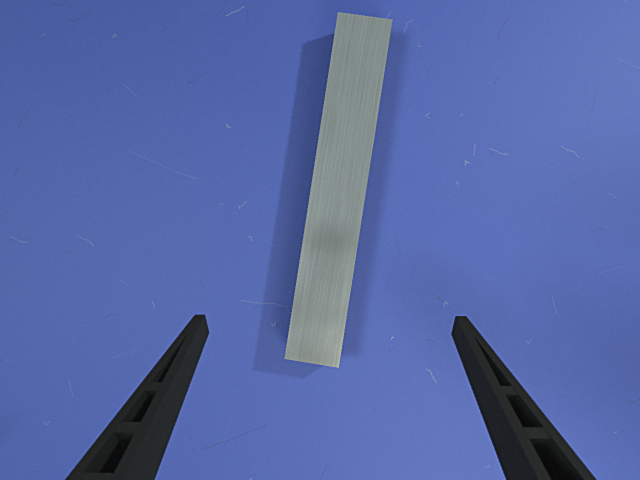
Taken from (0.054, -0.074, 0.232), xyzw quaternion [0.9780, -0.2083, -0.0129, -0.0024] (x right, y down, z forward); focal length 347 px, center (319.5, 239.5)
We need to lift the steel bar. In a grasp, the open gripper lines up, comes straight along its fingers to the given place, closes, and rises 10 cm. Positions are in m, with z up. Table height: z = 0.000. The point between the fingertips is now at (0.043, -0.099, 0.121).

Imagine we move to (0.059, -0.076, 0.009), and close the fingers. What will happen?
It swings in the fingers, since they grip too far from its center of mass.

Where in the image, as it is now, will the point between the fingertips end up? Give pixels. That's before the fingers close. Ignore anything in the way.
(337, 239)

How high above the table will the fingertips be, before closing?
0.009 m
